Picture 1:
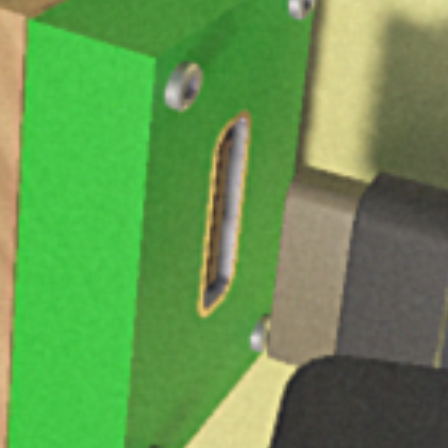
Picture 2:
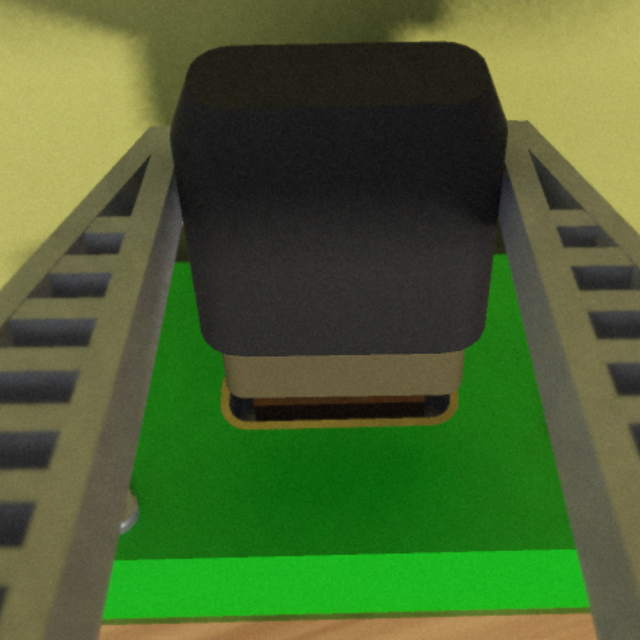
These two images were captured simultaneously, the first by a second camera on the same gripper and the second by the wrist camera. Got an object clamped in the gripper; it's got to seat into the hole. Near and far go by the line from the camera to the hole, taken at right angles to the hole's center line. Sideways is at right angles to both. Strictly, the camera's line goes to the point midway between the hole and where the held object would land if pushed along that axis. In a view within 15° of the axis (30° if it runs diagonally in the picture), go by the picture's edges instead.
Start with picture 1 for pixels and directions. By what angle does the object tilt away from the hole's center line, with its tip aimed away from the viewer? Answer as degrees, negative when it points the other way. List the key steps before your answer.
Tip at (286, 262)
10 mm back along its center line: (360, 283)
If it were straight, that would be at (358, 286)
The difference has a component of 1.0 px away from the viewer
At about 2.13 px/mm, that's 1.0 / 2.13 = 0.5 mm
Its tail end leans asin(0.5 / 10) = 3° that way, so its tip points toward the viewer
So: -3

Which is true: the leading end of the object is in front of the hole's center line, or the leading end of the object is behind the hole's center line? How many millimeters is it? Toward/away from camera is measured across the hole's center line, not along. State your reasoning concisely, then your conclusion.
Picture 1: tip at (286, 262), hole at (224, 214)
Picture 2: tip at (343, 371), hole at (339, 392)
Let g be the gap along the axis, d the offset away from picture 1's camera, and s the offset downward in picture 1
s ≈ 3.1 mm
In picture 1 it looks 9.3 mm out along the axis: 0.93 g + 0.37 d = 9.3
In picture 2 it looks 0.6 mm across the axis (right is positive): 0.6 d + 0.8 s = 0.6
Solving: g = 11.2 mm, d = -3.1 mm
So: In front, 3.1 mm

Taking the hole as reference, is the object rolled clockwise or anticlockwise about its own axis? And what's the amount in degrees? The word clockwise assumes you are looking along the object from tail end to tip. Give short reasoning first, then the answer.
Across its tip, its midline runs from (275, 349) to (297, 170)
Matched to the hole, that would run from (276, 348) to (297, 171)
So it's rolled about 1° clockwise
So: Clockwise, 1 degree

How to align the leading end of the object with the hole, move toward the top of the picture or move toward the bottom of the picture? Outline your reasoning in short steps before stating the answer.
Tip at (286, 262), hole at (224, 214)
Gap along the axis ≈ 11.3 mm
Pushed straight in, it lands at (206, 235)
Its miss has a component of 24.9 px toward the bottom of the picture
Scale that way ≈ 8.15 px/mm
Offset = 24.9 / 8.15 = 3.1 mm
So: Up

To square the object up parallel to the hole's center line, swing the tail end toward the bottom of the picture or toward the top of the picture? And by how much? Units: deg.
Down, 2 degrees

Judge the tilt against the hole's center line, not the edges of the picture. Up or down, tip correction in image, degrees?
Up 2°
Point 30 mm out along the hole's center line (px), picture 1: (436, 285)
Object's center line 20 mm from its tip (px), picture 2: (341, 250)
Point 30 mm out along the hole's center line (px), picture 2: (335, 234)
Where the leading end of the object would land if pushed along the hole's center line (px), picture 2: (344, 424)
